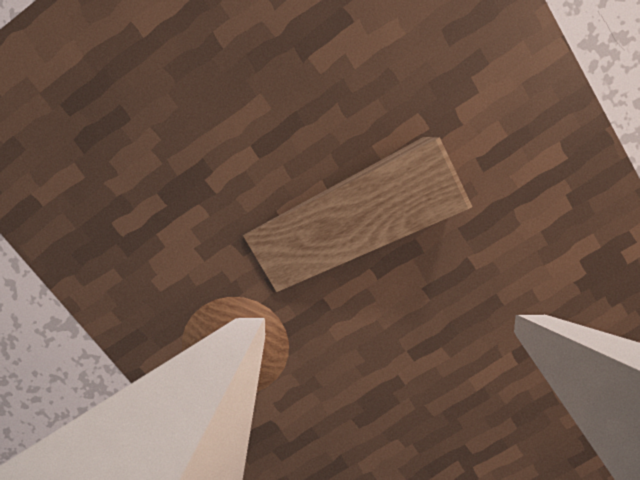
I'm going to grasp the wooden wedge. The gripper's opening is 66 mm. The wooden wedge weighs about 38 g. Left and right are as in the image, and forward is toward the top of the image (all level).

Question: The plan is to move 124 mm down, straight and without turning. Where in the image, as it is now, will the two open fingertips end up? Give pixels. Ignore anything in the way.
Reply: (289, 230) and (414, 229)

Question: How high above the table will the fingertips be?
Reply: 1 mm

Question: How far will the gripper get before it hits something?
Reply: About 117 mm

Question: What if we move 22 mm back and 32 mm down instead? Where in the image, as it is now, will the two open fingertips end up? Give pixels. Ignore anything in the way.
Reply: (276, 349) and (469, 347)

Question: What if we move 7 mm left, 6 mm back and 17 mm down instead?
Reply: (246, 323) and (464, 321)

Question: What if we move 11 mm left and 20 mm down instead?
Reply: (234, 298) and (451, 296)

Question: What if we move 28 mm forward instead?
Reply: (262, 221) and (525, 218)

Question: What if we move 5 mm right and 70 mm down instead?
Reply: (293, 257) and (454, 255)

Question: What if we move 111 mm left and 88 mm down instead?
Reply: (35, 247) and (184, 246)

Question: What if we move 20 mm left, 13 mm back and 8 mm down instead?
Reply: (196, 358) and (428, 355)
